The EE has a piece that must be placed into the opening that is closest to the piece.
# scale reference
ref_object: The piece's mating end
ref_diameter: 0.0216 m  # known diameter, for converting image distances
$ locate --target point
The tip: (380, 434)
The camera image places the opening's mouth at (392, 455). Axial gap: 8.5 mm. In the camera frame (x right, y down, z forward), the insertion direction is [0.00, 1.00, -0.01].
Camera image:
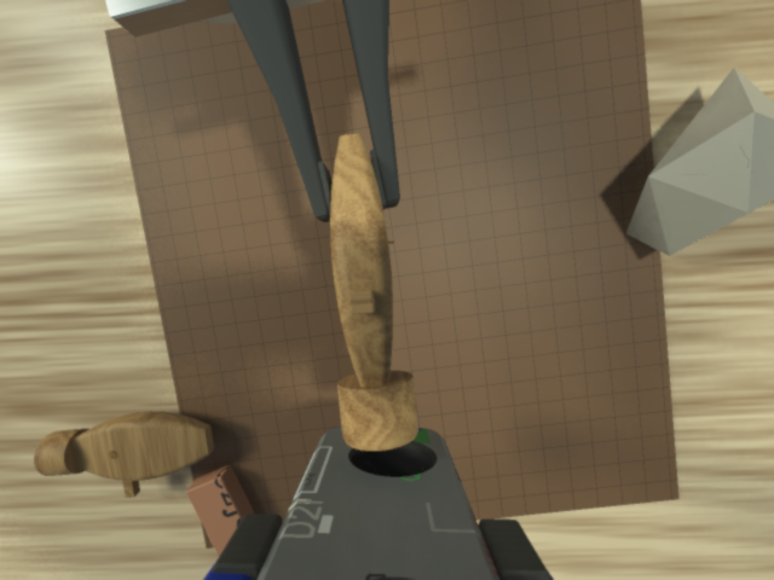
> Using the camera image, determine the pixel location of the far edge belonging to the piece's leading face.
(381, 422)
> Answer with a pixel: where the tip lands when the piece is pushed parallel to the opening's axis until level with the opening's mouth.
(380, 464)
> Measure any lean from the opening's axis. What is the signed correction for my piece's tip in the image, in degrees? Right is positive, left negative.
-6°
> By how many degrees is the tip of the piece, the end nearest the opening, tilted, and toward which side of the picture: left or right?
6° to the right
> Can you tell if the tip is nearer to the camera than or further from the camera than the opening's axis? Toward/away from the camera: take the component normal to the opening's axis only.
Nearer
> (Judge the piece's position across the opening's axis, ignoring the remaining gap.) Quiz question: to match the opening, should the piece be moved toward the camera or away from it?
Away from it
